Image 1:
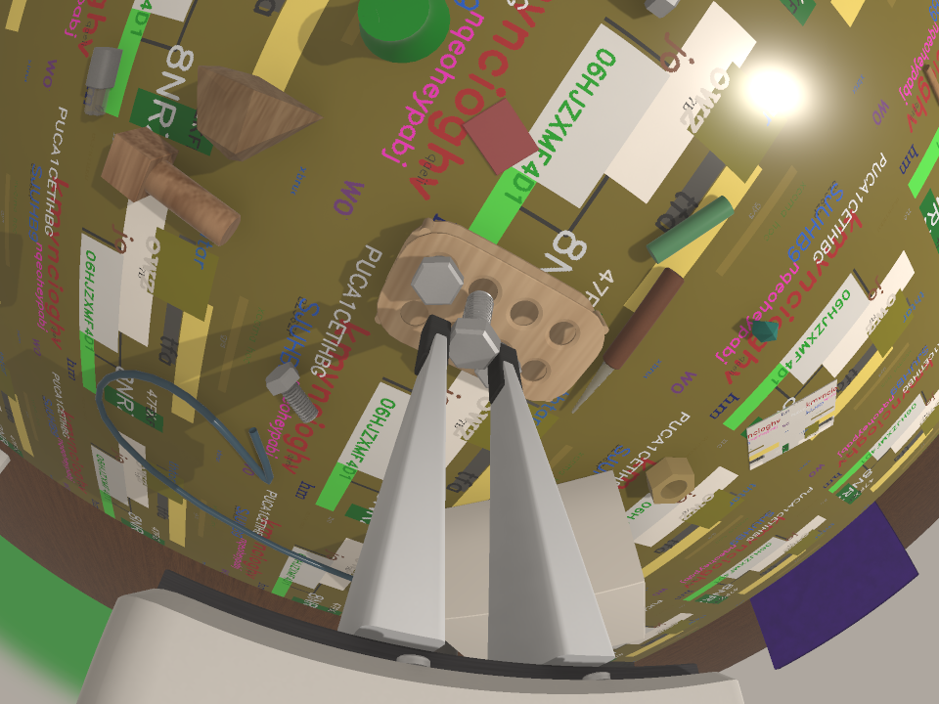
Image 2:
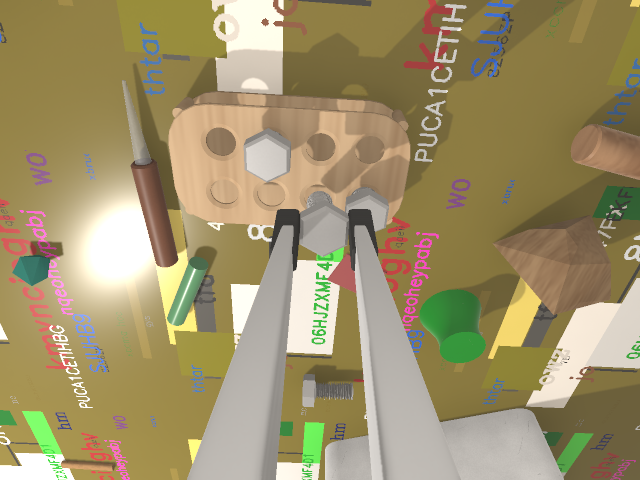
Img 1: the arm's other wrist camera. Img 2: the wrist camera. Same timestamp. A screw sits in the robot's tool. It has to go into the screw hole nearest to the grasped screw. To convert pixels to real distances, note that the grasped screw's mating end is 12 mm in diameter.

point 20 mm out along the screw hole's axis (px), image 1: (484, 313)
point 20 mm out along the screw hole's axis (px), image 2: (317, 219)
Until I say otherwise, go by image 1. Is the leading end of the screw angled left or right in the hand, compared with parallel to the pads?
right
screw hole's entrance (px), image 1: (483, 292)
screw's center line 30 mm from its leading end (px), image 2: (323, 228)
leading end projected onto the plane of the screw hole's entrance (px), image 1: (480, 294)
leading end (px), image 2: (319, 202)
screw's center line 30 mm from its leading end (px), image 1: (471, 344)
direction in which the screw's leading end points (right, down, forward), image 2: [-0.07, -0.40, 0.92]
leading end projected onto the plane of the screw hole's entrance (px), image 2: (319, 195)
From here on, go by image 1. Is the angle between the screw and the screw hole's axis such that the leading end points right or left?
right
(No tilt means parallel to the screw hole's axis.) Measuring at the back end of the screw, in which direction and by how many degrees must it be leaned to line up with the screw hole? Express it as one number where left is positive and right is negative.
-8°
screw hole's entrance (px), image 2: (317, 197)
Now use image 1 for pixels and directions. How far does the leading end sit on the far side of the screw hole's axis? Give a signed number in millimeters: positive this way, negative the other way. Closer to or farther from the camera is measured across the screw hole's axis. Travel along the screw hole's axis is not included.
0.8
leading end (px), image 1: (480, 301)
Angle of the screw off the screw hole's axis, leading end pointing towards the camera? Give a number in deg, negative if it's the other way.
6
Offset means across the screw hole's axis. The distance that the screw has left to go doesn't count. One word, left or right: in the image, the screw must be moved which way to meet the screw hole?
right
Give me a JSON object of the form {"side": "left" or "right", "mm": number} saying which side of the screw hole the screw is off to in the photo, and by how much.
{"side": "left", "mm": 1.4}
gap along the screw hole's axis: 7.1 mm
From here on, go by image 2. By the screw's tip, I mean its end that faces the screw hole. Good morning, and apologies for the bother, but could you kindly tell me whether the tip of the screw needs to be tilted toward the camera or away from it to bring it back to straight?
Toward
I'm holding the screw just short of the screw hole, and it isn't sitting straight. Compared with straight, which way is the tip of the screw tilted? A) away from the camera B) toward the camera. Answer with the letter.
A
